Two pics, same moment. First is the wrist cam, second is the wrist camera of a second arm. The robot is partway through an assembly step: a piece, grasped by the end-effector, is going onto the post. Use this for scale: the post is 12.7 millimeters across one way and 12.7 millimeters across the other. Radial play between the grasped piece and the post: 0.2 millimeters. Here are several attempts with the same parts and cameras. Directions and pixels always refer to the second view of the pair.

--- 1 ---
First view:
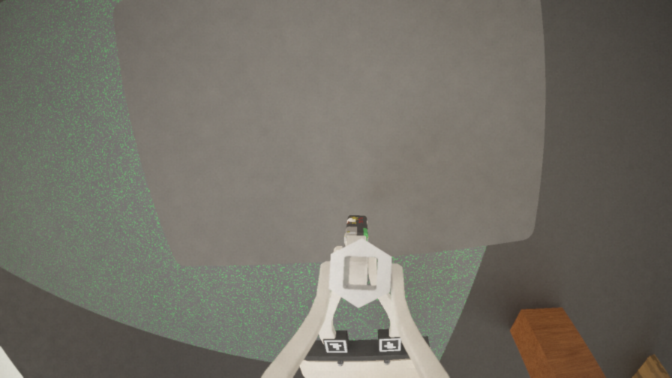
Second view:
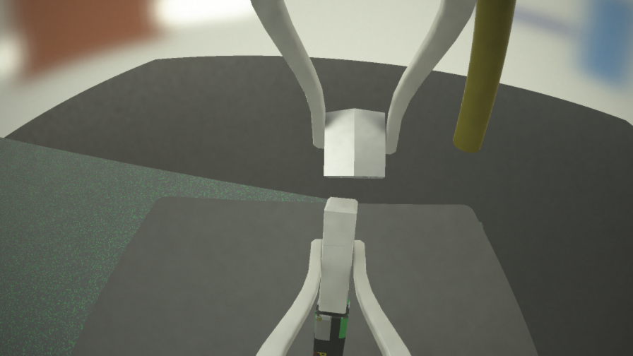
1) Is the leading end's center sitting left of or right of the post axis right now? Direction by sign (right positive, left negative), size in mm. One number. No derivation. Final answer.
4.3
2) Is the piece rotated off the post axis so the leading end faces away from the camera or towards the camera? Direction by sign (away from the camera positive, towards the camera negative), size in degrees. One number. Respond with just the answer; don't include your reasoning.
-19
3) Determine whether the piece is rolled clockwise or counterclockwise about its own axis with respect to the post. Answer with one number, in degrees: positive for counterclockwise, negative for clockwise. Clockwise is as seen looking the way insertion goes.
0
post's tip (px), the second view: (342, 202)
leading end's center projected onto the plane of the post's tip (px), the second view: (353, 198)
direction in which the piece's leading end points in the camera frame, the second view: [-0.02, 1.00, -0.01]

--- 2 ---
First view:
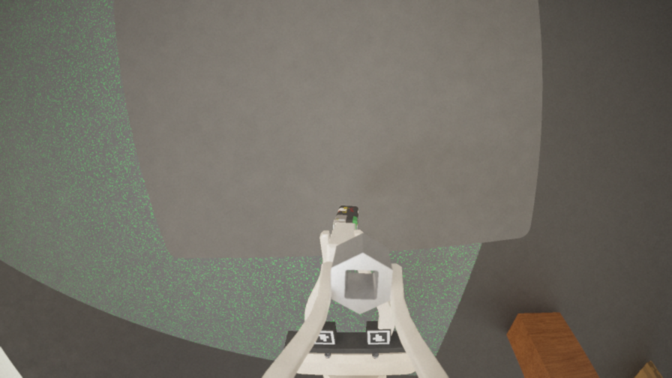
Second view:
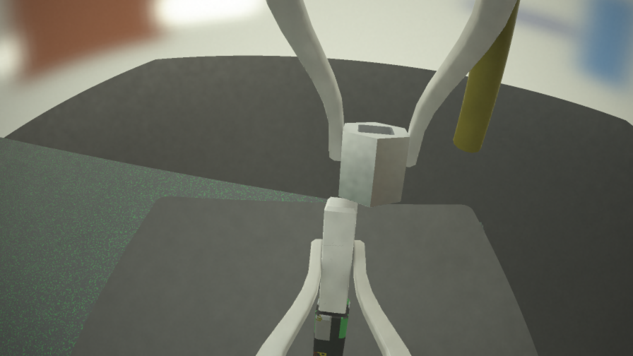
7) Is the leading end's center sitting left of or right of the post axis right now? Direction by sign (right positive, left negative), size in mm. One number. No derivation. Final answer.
10.5
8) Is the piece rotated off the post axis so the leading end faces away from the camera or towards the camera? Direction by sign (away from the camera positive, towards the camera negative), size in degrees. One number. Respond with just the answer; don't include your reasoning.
4
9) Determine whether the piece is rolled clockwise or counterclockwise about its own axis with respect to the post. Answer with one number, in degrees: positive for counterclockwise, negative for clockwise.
1
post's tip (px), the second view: (342, 202)
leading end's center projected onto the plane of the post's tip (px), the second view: (368, 203)
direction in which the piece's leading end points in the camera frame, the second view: [-0.04, 0.92, 0.38]

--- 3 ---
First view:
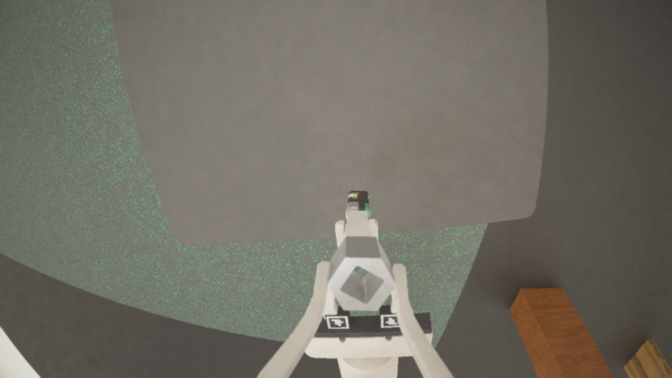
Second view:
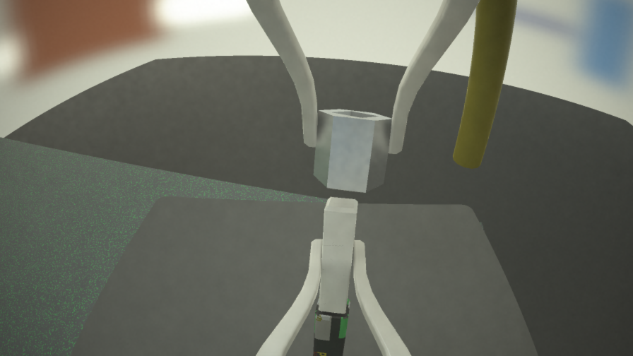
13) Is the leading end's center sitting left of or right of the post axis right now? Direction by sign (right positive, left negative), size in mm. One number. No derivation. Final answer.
1.8
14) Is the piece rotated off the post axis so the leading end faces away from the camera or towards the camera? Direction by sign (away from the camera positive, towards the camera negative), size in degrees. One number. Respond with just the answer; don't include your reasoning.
1
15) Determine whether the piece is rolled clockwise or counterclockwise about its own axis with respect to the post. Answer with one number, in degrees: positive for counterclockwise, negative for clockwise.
-30
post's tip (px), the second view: (342, 202)
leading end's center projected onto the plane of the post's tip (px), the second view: (346, 204)
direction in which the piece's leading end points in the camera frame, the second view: [-0.08, 0.94, 0.33]

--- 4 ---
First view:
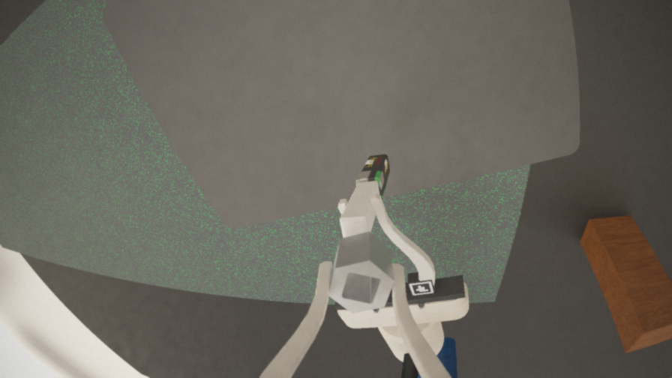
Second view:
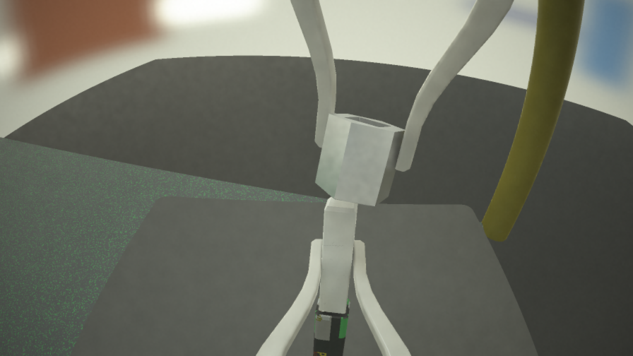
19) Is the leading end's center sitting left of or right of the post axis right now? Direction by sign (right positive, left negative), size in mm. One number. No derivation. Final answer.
3.5
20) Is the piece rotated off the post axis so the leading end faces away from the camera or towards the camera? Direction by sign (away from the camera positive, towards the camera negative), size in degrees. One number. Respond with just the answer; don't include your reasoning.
0
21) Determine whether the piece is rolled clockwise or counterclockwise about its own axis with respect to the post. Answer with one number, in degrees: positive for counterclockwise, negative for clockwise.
-23
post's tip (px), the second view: (342, 202)
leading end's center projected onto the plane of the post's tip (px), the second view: (350, 212)
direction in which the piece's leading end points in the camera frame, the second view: [-0.19, 0.93, 0.32]
